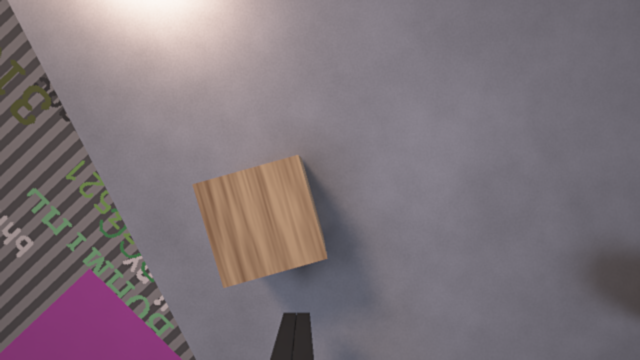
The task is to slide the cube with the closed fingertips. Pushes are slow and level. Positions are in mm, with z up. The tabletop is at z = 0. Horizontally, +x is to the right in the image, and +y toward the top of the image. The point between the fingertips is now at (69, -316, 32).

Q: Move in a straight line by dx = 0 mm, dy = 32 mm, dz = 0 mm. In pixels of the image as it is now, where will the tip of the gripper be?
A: (296, 247)

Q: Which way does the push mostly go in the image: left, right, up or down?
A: up

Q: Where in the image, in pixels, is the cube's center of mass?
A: (268, 213)

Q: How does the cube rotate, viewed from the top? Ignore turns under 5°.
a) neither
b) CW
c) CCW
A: c

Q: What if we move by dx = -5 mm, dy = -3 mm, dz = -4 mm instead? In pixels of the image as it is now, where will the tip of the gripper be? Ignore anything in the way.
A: (286, 326)
